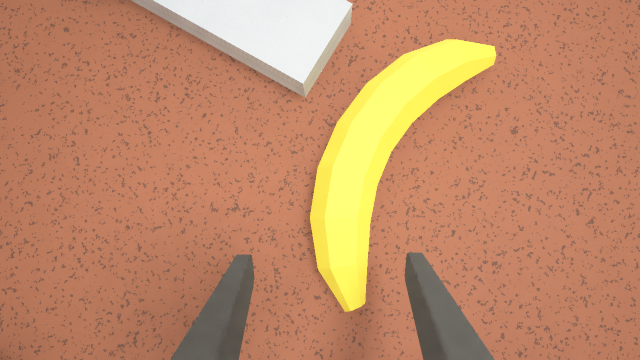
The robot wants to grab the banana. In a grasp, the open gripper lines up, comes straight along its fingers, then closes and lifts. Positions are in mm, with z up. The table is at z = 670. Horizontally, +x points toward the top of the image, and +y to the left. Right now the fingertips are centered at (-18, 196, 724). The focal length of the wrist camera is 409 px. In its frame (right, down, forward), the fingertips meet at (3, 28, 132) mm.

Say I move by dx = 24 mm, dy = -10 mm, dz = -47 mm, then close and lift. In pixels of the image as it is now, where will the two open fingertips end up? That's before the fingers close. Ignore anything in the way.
(295, 205) and (406, 203)

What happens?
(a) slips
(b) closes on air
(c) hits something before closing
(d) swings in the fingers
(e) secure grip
e
